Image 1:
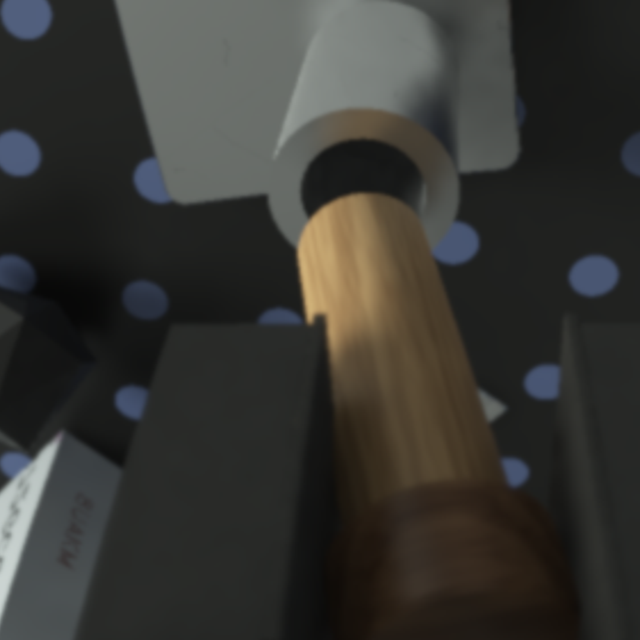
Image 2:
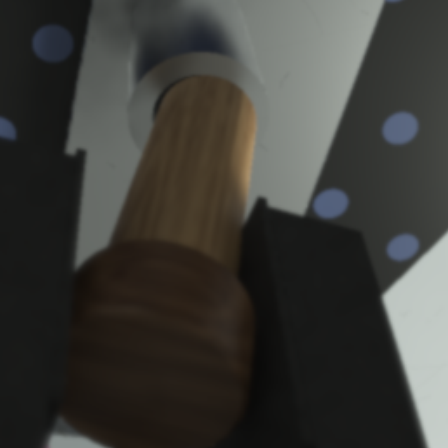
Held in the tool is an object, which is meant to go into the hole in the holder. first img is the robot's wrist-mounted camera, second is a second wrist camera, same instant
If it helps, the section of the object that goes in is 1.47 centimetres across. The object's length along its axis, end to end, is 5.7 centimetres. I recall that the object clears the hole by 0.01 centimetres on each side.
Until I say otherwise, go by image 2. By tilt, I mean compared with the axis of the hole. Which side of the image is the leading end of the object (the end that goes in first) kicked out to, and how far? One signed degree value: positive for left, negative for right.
-9.9°
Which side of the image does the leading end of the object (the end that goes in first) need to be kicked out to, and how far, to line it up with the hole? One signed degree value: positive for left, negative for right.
9.9°
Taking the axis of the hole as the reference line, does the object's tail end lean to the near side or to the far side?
near side
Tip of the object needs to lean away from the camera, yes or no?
No
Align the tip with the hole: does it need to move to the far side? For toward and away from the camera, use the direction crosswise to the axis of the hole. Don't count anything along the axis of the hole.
yes
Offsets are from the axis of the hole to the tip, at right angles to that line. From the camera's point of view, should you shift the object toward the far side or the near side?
The far side
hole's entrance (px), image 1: (363, 194)
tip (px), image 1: (362, 249)
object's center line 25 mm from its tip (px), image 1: (397, 391)
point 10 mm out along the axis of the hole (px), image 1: (356, 240)
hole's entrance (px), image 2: (199, 116)
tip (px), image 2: (207, 120)
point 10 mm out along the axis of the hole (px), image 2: (203, 149)
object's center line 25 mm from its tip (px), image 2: (185, 208)
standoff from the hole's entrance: 7 mm
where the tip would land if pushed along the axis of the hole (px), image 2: (204, 99)
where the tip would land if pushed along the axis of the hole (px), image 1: (366, 217)
